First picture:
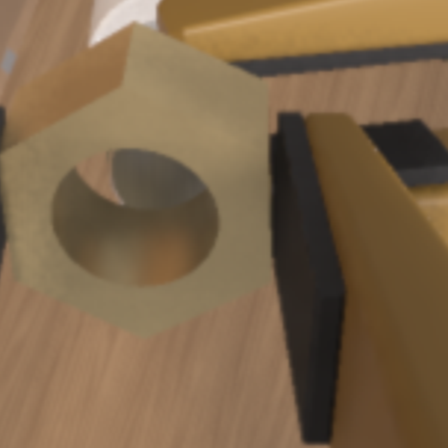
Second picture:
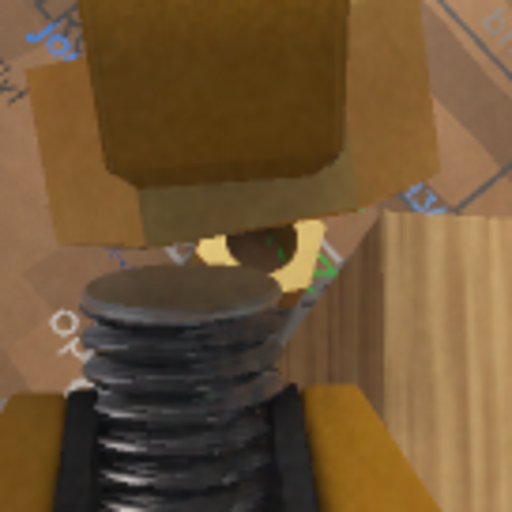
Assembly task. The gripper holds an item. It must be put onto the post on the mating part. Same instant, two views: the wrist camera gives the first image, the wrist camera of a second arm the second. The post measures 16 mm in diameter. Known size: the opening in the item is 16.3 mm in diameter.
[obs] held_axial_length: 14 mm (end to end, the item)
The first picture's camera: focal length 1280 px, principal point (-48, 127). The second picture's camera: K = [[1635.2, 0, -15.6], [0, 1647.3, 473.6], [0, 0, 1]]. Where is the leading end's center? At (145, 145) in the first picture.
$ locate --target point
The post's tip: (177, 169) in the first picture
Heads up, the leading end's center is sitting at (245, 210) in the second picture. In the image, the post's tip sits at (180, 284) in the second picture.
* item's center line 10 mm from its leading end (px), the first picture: (137, 199)
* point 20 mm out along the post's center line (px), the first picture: (181, 255)
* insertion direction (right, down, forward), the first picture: [0.14, -0.38, 0.91]
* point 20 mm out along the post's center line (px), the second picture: (174, 12)
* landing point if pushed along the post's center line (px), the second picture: (246, 272)
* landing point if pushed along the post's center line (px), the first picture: (145, 128)
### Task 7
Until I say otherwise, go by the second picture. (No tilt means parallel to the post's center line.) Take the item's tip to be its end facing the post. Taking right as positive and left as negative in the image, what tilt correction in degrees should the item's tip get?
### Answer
-8°
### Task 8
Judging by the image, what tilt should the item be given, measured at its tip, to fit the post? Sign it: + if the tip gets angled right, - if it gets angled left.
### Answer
-8°
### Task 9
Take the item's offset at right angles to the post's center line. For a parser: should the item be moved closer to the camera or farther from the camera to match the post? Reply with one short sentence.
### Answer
It should be moved closer to the camera.
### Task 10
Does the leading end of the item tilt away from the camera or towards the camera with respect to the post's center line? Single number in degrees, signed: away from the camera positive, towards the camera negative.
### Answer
-5
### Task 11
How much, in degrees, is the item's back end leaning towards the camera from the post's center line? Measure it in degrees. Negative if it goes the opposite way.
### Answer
-5
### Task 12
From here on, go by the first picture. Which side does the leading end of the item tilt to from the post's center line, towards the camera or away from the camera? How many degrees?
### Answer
towards, 9°
